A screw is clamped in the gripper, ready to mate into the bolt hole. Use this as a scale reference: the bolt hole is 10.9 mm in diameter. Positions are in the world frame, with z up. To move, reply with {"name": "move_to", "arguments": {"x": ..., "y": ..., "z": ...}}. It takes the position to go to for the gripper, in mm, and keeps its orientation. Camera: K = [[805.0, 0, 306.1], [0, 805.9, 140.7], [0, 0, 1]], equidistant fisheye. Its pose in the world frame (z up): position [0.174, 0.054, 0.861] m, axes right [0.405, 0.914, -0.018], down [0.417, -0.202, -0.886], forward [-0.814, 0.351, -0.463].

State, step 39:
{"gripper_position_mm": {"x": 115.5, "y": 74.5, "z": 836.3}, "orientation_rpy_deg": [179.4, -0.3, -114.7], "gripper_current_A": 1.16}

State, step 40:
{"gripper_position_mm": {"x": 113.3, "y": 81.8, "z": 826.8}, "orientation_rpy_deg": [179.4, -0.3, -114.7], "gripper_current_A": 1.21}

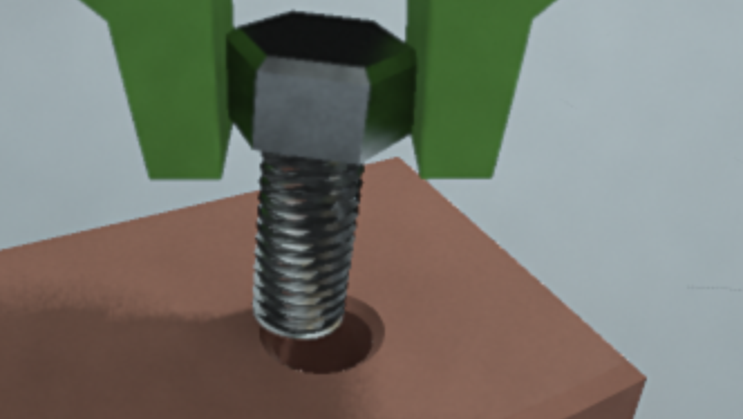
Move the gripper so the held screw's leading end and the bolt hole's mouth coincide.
{"name": "move_to", "arguments": {"x": 115.0, "y": 83.8, "z": 824.9}}
